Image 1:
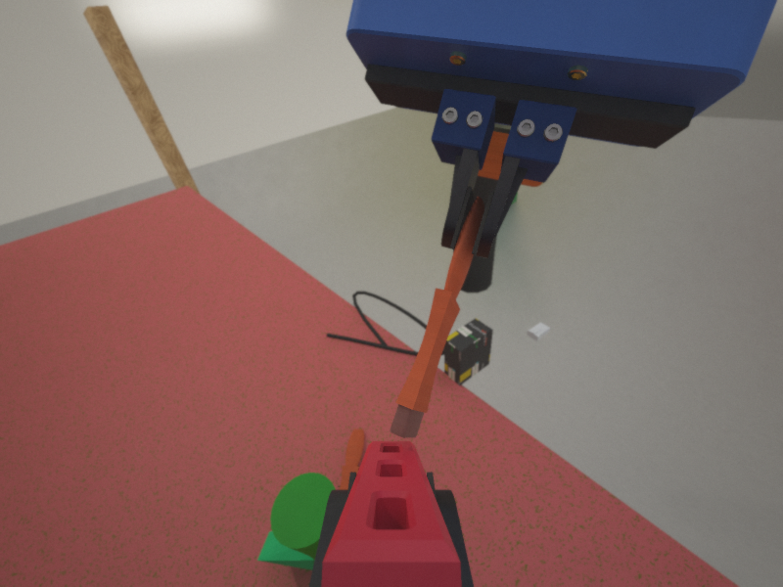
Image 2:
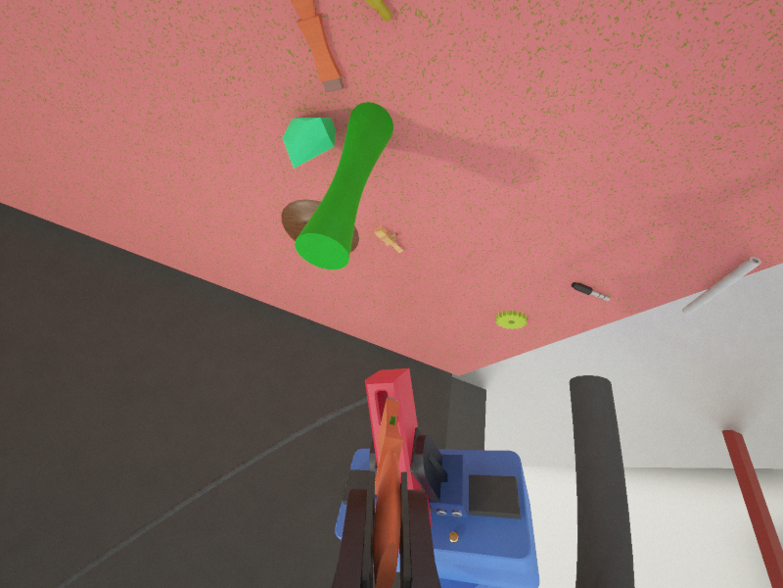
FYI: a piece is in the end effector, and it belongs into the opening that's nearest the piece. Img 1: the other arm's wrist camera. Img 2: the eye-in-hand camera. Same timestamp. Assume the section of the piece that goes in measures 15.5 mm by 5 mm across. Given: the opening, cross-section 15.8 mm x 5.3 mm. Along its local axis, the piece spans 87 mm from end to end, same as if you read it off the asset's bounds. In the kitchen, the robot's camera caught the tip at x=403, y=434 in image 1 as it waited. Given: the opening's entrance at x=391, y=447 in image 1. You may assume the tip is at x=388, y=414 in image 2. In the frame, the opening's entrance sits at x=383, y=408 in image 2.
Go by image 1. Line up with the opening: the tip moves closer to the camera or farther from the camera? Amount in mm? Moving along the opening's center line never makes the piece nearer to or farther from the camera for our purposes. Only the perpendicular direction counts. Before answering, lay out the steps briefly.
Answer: Image 1: tip at x=403, y=434, opening at x=391, y=447
Image 2: tip at x=388, y=414, opening at x=383, y=408
Let g be the gap along the axis, d the offset away from image 1's camera, and s the offset to the right in image 1
s ≈ 3.8 mm
In image 1 it looks 3.6 mm out along the axis: 0.99 g + 0.16 d = 3.6
In image 2 it looks 3.4 mm across the axis (down is positive): -0.78 d + 0.62 s = 3.4
Solving: g = 3.9 mm, d = -1.3 mm
Answer: Farther, 1.3 mm
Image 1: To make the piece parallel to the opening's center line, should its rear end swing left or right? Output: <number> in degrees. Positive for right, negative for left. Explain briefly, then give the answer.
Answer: Tip at x=403, y=434
50 mm back along its center line: x=450, y=293
If it were straight, that would be at x=401, y=284
The difference has a component of 48.5 px right
At about 2.8 px/mm, that's 48.5 / 2.8 = 17.3 mm
Its rear end leans asin(17.3 / 50) = 20° that way, so its tip points left
Answer: -20
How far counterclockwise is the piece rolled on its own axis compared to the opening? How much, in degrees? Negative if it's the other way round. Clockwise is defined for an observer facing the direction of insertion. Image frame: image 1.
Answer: -21
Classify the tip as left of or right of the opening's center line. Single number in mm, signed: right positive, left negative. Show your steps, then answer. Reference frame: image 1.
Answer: Tip at x=403, y=434, opening at x=391, y=447
Gap along the axis ≈ 3.9 mm
Pushed straight in, it lands at x=403, y=447
Its miss has a component of 12.0 px right
Scale that way ≈ 3.15 px/mm
Offset = 12.0 / 3.15 = 3.8 mm
Answer: 3.8
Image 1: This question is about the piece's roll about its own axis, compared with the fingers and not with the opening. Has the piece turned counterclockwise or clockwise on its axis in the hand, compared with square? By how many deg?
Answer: Clockwise, 12°
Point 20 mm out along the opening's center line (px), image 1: x=391, y=382
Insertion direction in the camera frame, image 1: [0.00, 0.96, -0.27]
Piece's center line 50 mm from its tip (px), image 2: x=387, y=470
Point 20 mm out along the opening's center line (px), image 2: x=365, y=425
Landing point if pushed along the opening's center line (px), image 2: x=391, y=411
